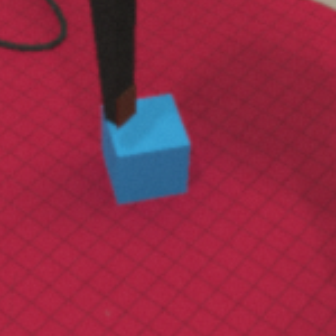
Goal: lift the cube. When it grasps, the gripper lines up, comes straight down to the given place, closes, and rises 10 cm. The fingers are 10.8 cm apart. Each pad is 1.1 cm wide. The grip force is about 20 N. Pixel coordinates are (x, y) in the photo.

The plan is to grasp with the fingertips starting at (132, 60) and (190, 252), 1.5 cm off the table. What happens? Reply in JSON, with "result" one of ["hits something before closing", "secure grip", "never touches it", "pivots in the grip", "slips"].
{"result": "secure grip"}
